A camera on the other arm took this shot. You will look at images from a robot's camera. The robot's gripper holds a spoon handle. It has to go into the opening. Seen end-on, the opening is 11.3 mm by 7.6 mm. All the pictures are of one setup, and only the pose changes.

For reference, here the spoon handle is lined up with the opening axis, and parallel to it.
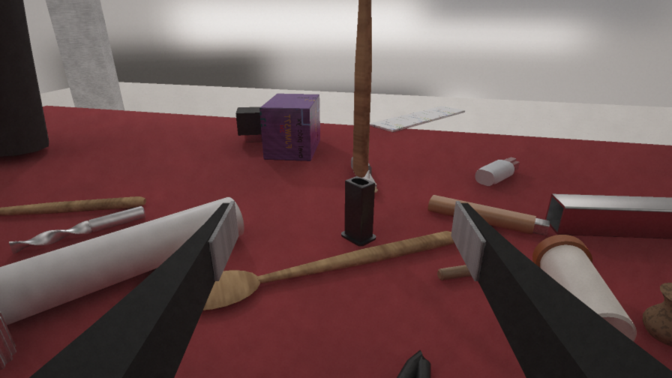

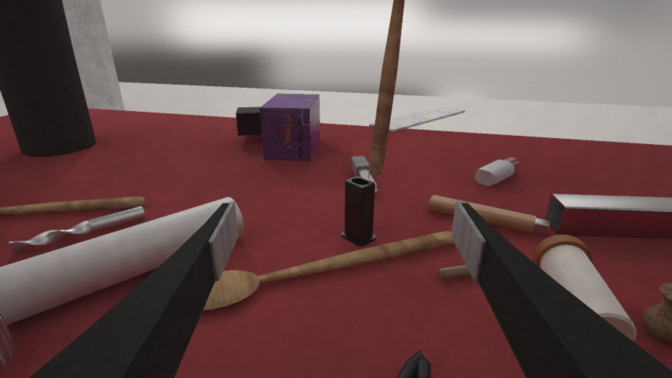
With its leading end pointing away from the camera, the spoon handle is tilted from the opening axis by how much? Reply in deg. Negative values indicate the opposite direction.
-6
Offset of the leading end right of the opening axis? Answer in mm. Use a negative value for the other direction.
8.9
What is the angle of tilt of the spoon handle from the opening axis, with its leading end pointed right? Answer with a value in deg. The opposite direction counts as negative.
-5
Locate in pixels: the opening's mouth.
(360, 181)

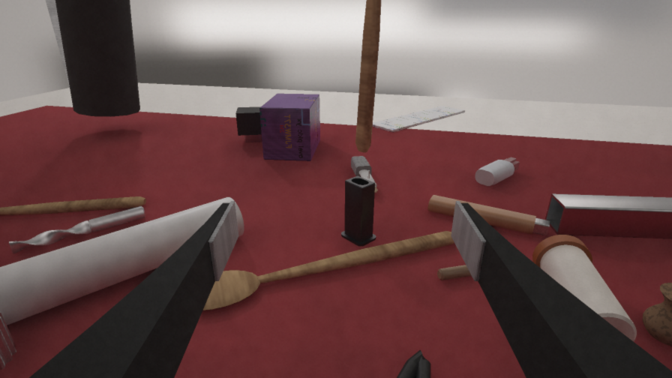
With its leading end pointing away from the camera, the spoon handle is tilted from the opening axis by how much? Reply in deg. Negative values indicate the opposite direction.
-5
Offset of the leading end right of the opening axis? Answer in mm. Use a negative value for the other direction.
1.0
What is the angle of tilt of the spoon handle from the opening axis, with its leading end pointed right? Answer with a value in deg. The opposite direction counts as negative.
-2
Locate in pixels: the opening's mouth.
(360, 181)

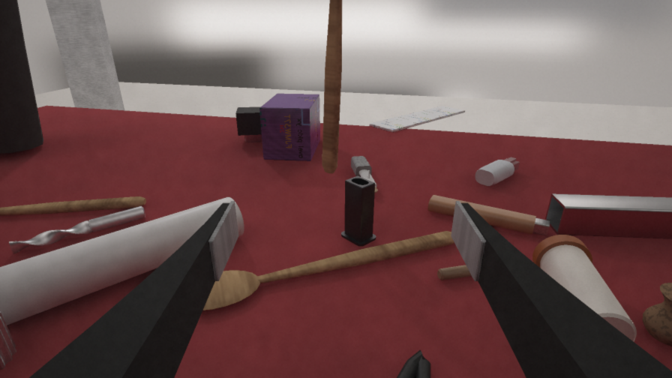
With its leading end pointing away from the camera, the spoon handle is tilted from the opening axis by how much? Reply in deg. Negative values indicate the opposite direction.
-1
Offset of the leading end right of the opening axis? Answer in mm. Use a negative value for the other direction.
-18.1
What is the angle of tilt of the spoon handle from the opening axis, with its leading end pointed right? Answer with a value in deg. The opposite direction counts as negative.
-2
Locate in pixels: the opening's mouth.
(360, 181)
